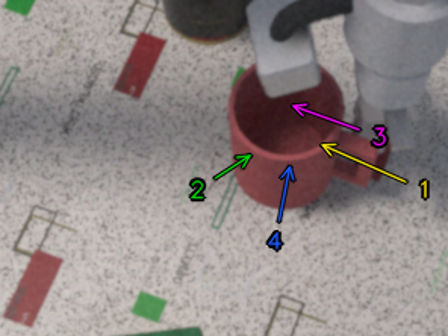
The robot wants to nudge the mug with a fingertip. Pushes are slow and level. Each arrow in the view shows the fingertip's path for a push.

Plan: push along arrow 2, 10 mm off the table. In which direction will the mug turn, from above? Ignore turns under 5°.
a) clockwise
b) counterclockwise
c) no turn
a
